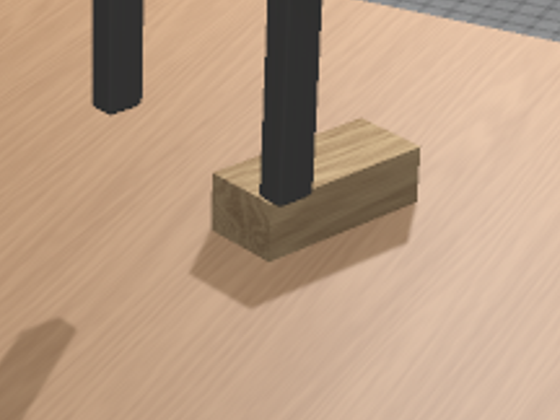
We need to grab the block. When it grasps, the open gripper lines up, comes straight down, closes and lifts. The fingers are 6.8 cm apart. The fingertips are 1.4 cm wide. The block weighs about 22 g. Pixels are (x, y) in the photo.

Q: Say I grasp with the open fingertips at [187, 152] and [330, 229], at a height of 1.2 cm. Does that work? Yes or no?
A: Yes
